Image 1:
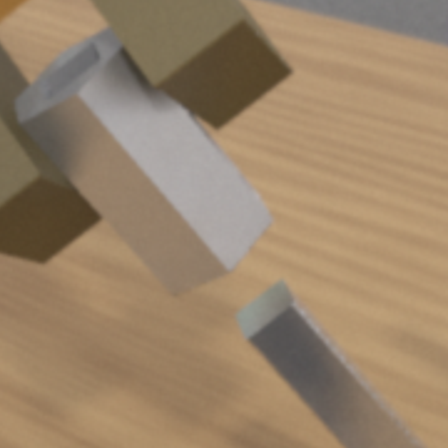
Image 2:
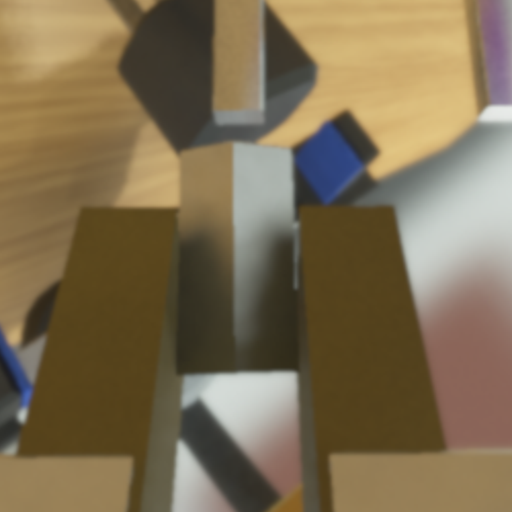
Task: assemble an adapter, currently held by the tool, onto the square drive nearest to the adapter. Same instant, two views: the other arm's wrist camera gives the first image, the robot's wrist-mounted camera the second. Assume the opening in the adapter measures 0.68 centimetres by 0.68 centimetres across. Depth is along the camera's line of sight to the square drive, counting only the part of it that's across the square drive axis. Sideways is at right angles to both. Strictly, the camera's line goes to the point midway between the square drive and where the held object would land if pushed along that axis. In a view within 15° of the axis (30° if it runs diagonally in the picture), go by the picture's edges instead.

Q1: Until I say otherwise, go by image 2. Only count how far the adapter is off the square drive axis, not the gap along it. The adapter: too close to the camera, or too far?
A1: Too close
